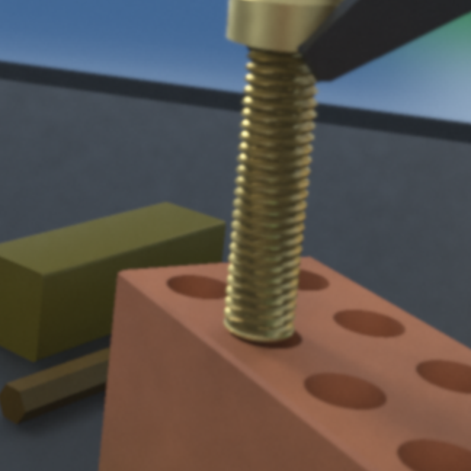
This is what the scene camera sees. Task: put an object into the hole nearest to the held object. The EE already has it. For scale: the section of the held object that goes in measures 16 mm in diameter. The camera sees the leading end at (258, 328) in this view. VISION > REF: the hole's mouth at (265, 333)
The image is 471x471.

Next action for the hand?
Swing the object's top 2° away from the camera, pivoting on its leading end. Move the object 1.6 mm right and 1.4 mm toward the camera. Then slide it straight in.

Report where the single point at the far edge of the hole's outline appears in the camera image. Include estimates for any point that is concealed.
(266, 320)

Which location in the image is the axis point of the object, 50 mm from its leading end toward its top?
(278, 112)

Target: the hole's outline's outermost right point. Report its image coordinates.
(302, 339)

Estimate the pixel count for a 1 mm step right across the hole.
4.6

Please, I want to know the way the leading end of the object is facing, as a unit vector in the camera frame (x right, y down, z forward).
[-0.05, 0.97, 0.22]

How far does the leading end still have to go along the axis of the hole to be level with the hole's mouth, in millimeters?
0.5 mm

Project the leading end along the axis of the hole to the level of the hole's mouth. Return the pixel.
(257, 330)

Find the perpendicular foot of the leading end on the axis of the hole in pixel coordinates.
(265, 331)
